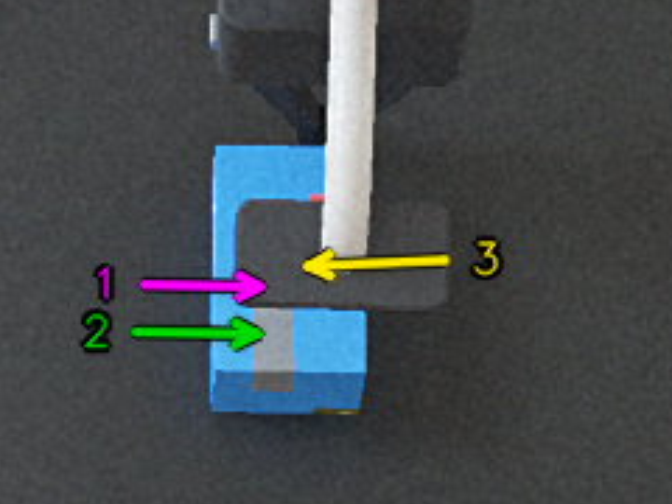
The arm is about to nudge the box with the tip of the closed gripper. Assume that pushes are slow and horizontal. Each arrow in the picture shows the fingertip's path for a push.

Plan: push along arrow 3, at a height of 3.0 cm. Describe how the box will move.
It slides along with almost no turn.
